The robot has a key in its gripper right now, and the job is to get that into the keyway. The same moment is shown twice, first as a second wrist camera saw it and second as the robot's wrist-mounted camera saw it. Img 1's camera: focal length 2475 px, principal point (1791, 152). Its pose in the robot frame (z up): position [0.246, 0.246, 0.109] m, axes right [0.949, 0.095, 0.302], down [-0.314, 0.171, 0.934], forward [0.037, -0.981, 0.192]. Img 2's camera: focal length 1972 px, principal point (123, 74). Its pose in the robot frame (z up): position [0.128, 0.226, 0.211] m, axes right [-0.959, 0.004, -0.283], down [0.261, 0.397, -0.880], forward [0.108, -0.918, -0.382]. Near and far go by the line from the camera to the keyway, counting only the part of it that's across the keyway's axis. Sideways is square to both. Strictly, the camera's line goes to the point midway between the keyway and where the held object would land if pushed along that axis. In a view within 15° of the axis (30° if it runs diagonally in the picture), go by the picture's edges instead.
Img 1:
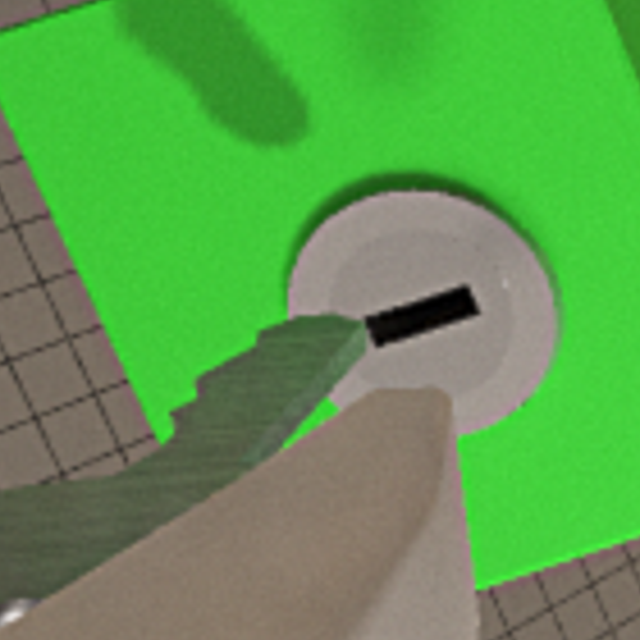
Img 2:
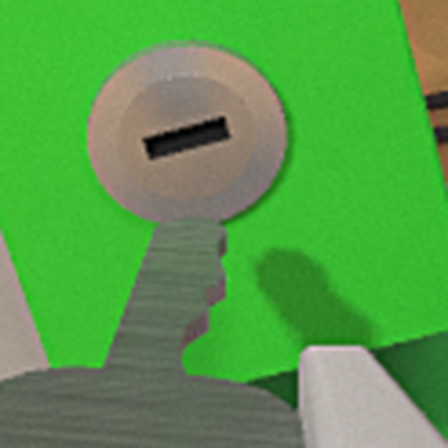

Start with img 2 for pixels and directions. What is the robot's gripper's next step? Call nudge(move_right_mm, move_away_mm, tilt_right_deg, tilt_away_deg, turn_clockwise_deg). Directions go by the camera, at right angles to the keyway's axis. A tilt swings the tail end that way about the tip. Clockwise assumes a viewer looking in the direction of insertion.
nudge(-0.7, -2.7, 9, 6, -16)
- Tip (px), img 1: (317, 327)
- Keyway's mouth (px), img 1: (422, 316)
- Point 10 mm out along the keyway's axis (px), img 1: (363, 347)
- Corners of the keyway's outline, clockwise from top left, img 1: (361, 317), (468, 283), (482, 314), (375, 349)
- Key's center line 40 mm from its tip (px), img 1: (116, 536)
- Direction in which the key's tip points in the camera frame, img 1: [-0.26, -0.24, 0.93]
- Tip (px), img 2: (201, 226)
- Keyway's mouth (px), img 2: (186, 138)
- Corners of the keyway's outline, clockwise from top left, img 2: (141, 137), (224, 115), (231, 138), (149, 160)
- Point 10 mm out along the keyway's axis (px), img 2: (190, 181)
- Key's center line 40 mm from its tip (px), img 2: (136, 428)
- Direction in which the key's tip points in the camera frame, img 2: [0.16, -0.32, 0.93]
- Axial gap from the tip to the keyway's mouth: 0.0143 m
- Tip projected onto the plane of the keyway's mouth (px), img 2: (195, 161)
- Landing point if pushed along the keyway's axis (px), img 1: (405, 284)
